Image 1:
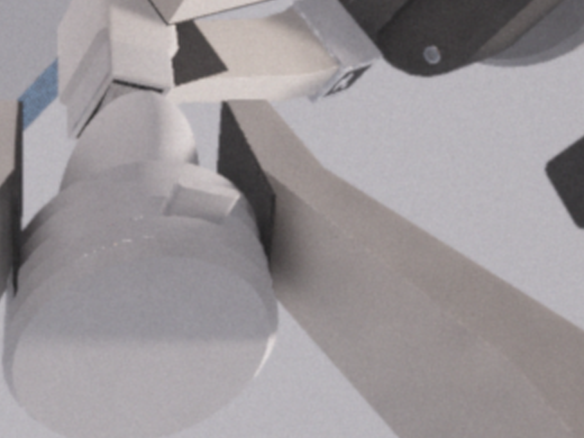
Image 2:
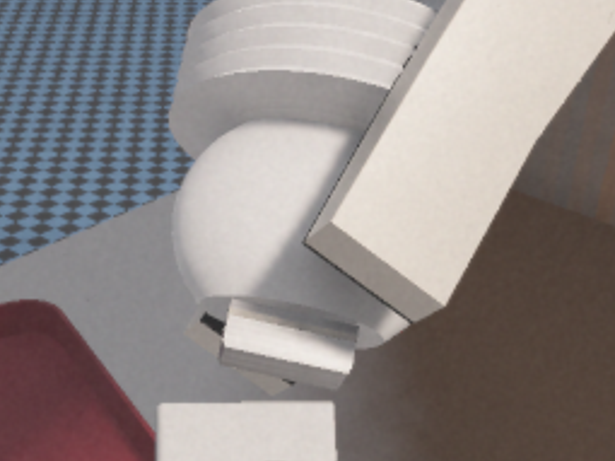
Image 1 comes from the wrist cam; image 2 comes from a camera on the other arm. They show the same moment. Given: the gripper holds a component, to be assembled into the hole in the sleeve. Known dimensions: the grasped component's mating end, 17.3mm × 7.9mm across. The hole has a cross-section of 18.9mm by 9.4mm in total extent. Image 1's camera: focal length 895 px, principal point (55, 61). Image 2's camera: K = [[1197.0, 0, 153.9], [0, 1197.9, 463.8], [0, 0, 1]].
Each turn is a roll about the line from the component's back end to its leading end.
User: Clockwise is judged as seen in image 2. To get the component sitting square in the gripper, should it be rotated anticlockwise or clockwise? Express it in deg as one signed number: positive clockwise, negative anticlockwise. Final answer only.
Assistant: 17
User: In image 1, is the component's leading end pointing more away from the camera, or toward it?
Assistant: Away
